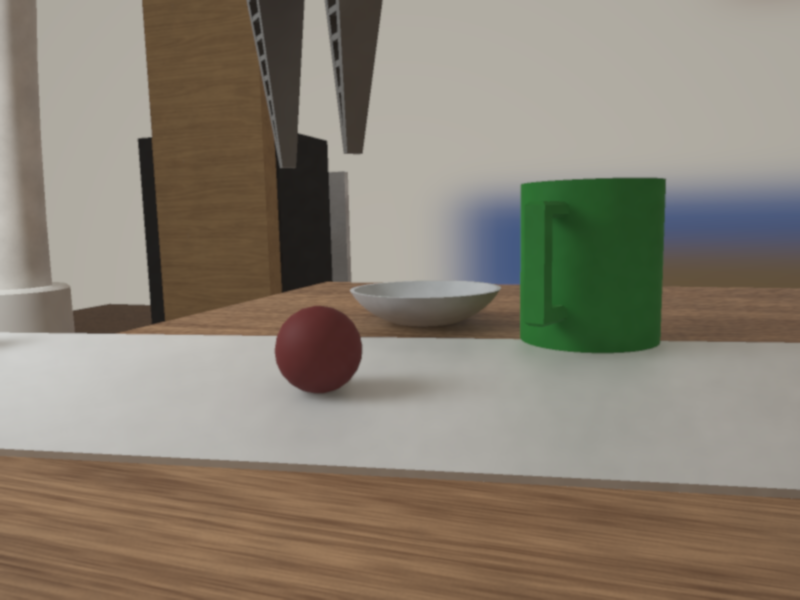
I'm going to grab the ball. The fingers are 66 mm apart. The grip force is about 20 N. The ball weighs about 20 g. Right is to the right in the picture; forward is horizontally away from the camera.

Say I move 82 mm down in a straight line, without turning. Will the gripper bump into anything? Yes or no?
No
